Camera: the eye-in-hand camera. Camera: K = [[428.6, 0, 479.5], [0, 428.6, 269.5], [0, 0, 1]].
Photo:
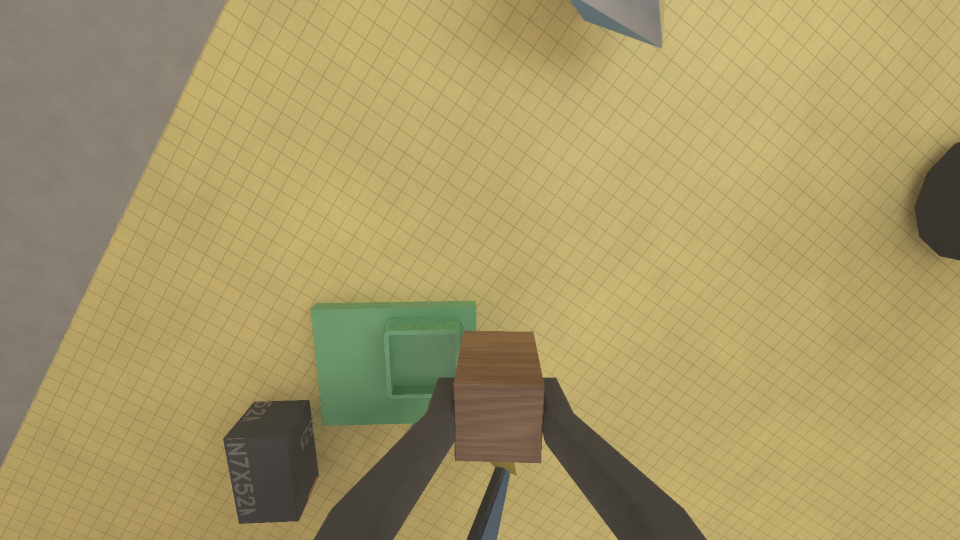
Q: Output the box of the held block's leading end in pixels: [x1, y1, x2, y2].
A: [464, 331, 532, 392]
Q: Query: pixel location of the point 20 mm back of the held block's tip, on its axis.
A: (498, 384)
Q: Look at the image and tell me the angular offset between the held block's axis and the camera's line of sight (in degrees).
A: 27°
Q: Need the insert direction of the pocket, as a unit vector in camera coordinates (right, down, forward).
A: [-0.04, -0.25, 0.97]
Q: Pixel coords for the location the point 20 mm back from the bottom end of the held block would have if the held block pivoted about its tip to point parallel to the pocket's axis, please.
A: (502, 384)
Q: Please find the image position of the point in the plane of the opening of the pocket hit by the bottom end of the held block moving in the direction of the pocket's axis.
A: (494, 343)
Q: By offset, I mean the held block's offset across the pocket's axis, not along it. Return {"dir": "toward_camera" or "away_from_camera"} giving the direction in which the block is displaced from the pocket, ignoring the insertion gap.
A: {"dir": "toward_camera"}
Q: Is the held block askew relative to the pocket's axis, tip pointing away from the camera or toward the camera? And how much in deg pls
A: 0°
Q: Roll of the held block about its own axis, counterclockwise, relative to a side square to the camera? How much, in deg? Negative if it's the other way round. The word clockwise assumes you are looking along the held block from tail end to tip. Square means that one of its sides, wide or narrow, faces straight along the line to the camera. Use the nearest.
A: -1
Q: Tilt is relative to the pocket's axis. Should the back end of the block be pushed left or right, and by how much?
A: Right, 5°
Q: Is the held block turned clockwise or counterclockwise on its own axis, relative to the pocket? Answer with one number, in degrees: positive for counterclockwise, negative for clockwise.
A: 0
